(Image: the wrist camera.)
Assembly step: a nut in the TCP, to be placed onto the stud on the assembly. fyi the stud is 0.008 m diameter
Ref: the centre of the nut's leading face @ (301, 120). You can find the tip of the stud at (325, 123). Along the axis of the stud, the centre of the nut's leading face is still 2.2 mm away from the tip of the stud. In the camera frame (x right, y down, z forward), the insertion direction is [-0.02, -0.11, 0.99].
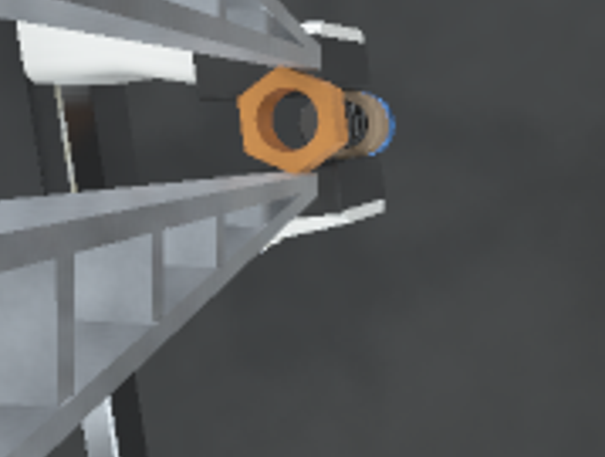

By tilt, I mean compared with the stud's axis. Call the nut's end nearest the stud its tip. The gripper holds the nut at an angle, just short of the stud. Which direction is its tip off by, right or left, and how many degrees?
Right, 6.9 degrees
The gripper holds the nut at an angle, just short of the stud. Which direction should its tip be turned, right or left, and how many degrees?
Left, 6.9 degrees
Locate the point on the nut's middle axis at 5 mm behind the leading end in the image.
(291, 120)
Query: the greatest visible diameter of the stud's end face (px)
54 px
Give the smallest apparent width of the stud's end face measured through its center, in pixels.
53 px
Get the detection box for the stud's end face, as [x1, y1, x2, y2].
[298, 96, 351, 150]
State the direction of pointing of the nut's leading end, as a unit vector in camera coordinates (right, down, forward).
[0.10, -0.10, 0.99]
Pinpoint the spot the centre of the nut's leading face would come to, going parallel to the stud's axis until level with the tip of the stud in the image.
(304, 120)
